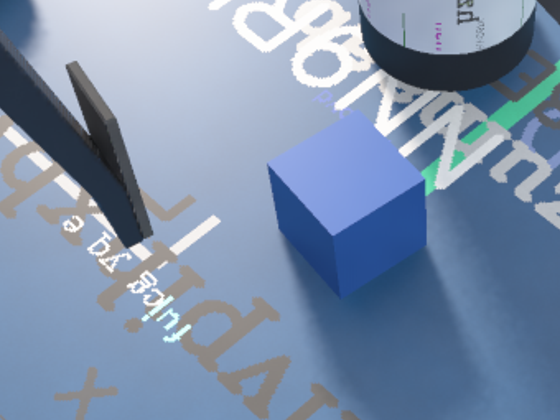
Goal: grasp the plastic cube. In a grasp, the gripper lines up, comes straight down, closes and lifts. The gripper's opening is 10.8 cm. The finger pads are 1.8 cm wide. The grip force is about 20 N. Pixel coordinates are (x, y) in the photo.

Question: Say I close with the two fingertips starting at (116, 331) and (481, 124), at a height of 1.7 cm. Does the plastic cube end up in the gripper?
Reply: Yes.
